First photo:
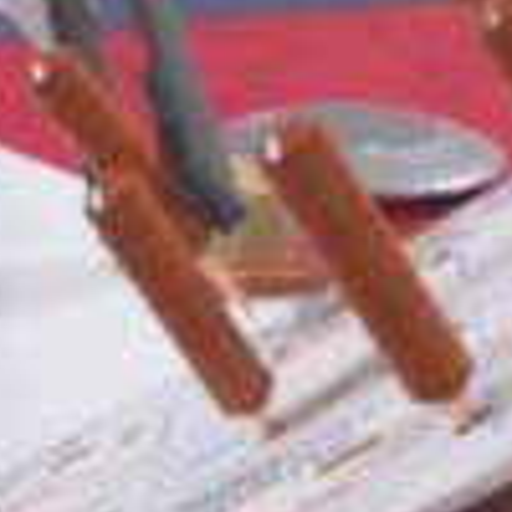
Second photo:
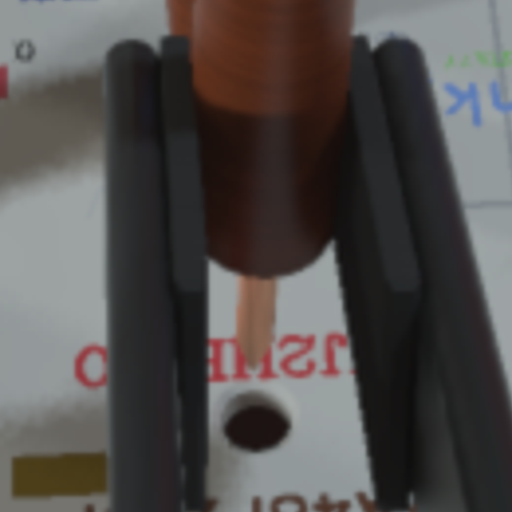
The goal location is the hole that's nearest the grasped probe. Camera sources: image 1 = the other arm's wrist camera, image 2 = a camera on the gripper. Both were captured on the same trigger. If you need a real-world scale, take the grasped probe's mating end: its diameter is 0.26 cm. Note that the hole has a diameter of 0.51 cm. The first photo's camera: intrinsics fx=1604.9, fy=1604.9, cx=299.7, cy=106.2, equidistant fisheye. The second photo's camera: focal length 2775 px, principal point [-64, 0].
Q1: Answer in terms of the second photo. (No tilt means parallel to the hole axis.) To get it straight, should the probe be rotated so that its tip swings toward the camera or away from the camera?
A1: Away from the camera
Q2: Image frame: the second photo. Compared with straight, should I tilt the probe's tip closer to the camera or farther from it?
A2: Farther from the camera.
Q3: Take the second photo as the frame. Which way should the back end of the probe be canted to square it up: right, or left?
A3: It should be canted left.
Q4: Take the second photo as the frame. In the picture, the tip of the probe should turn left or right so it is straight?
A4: right
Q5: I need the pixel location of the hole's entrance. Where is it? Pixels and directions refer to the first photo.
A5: [278, 351]
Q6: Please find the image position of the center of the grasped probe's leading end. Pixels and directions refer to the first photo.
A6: [256, 319]
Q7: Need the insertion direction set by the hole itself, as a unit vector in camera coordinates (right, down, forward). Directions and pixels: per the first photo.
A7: [0.53, 0.82, 0.20]
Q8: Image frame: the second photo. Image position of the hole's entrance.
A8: [255, 416]
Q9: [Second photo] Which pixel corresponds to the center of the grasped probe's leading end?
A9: [252, 368]
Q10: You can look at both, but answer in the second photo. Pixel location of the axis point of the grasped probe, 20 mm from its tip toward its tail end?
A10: [263, 191]
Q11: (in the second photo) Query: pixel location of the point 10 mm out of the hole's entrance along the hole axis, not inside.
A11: [249, 343]
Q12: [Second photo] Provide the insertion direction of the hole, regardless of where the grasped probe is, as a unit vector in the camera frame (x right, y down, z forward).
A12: [0.13, 0.62, 0.77]
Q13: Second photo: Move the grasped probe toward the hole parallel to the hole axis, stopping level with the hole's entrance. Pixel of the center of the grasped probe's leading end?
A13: [256, 416]
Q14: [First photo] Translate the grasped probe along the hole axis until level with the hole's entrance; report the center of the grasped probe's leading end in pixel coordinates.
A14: [278, 351]
